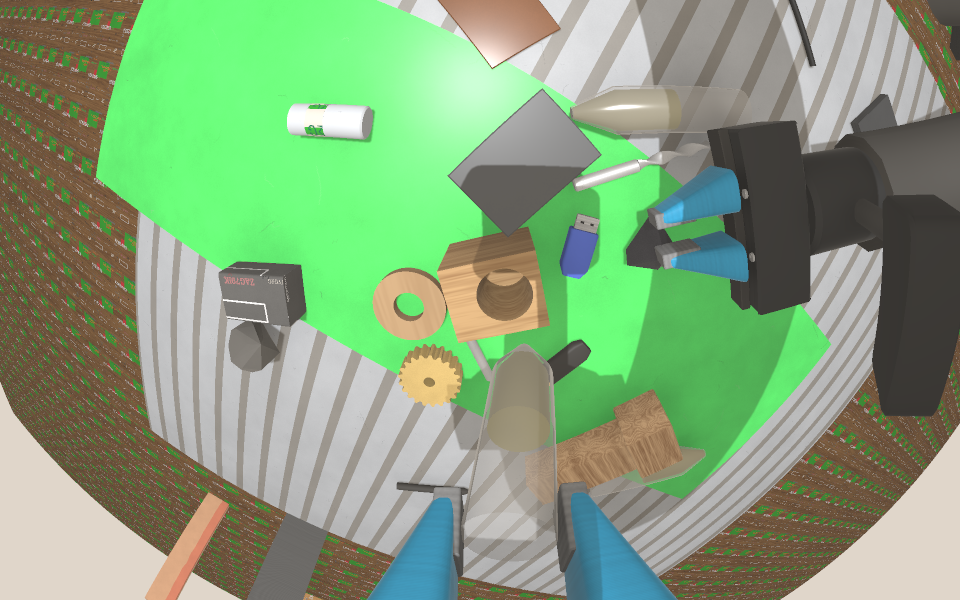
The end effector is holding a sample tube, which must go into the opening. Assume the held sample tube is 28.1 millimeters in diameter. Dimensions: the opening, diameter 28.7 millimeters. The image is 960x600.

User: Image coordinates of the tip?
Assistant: (524, 349)

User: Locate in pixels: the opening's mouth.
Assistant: (504, 295)

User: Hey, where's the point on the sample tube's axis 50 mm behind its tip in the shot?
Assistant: (519, 412)

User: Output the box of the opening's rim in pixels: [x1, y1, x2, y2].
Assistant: [476, 268, 533, 320]

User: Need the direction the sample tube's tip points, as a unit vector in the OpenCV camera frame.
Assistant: [0.13, -0.39, 0.91]

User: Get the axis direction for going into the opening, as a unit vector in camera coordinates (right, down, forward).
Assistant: [0.05, -0.40, 0.91]

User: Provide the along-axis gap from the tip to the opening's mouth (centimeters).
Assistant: 0.9 cm

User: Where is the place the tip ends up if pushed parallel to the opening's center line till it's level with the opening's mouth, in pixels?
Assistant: (523, 340)

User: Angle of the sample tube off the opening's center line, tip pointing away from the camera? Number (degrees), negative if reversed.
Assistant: 1

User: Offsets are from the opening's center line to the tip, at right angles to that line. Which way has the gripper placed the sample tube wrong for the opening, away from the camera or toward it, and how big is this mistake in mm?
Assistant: Away from the camera, 27 mm.

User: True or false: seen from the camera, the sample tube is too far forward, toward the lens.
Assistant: False

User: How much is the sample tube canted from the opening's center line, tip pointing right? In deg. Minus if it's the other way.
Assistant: 5

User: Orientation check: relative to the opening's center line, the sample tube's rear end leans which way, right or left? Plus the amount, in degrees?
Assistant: left, 5°
